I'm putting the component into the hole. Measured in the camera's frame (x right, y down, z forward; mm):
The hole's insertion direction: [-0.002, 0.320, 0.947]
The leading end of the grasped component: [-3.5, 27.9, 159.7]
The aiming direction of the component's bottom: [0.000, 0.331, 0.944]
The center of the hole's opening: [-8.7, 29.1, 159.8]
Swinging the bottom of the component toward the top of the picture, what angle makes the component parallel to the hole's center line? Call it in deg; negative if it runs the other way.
1

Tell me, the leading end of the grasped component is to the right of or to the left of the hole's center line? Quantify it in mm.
5.2 mm right

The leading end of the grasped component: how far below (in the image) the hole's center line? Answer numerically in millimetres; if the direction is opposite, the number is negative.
-1.1
